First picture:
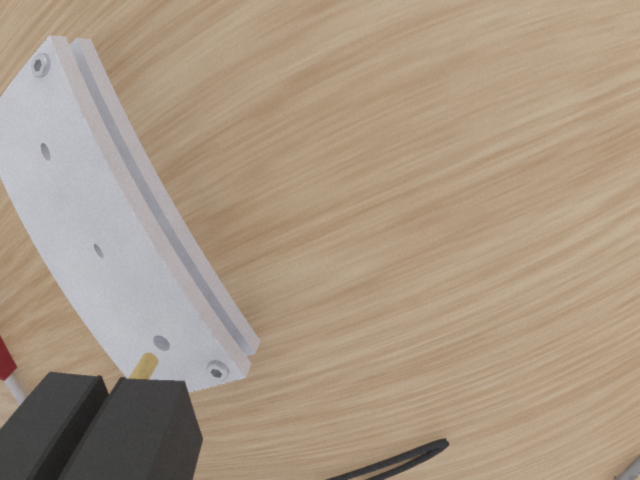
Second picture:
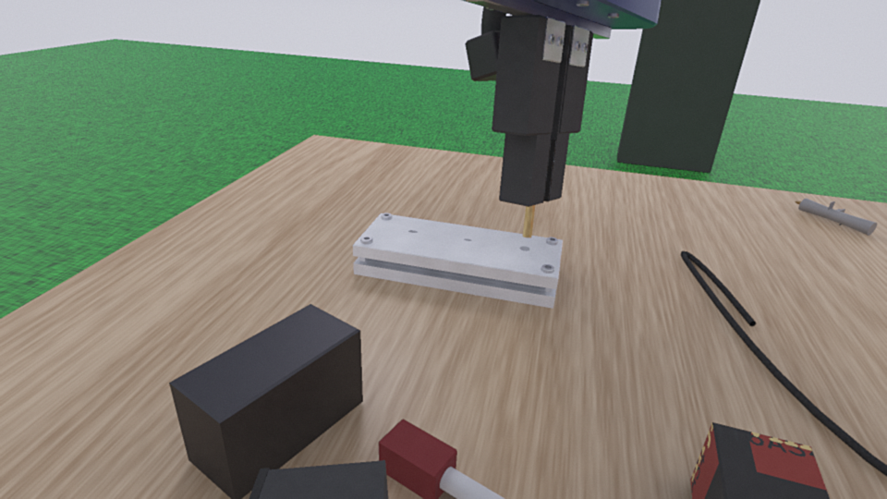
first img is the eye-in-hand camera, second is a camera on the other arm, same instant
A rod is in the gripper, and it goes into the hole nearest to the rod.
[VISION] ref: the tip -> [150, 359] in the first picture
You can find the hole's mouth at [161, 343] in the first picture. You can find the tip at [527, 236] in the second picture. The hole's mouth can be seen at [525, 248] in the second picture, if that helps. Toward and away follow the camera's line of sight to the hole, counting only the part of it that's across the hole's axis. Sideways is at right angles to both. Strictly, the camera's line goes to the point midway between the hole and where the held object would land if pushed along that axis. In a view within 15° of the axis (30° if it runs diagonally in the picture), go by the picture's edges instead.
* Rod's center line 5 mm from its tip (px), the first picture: [143, 370]
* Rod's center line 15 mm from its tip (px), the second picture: [530, 207]
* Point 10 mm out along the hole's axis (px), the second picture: [527, 231]
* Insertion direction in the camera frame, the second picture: [-0.04, 0.88, 0.47]
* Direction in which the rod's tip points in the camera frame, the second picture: [-0.07, 0.96, 0.28]
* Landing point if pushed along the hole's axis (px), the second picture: [525, 248]
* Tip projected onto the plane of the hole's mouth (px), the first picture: [161, 344]

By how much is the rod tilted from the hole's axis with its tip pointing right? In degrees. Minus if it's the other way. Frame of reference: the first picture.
-3.0

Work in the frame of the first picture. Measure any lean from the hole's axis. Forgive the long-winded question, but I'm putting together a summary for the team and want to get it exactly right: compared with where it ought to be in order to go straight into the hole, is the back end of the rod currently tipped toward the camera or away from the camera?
Toward

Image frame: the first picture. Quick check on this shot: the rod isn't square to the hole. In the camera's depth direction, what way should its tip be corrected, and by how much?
Toward the camera, 11.0°

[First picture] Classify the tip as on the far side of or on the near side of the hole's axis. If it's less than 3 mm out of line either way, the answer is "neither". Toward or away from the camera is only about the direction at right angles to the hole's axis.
neither

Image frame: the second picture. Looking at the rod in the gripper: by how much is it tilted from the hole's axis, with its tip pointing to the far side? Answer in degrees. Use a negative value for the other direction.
-11.3

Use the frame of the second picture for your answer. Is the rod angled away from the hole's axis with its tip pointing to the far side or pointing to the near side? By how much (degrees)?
Near side, 11.3 degrees
